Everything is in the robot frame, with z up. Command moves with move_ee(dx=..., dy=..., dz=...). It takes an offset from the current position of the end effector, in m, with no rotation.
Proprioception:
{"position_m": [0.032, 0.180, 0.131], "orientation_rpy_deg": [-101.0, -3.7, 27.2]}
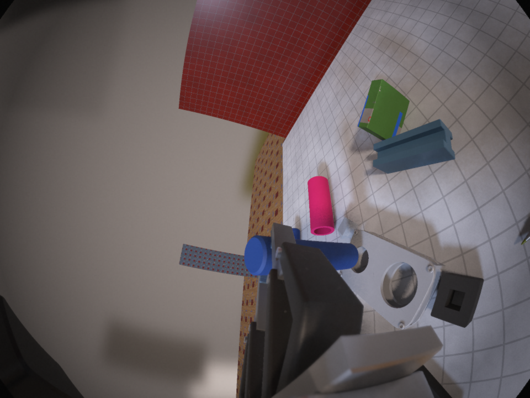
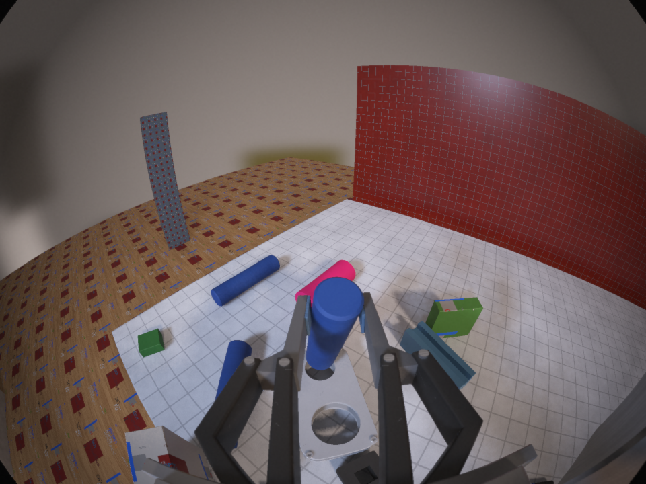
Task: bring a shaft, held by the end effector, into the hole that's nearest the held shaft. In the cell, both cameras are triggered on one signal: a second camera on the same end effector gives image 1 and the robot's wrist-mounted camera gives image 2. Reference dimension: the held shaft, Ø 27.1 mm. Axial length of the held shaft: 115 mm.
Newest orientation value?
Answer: [-101.0, -3.7, 27.2]
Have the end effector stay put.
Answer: move_ee(dx=0.000, dy=0.000, dz=0.000)
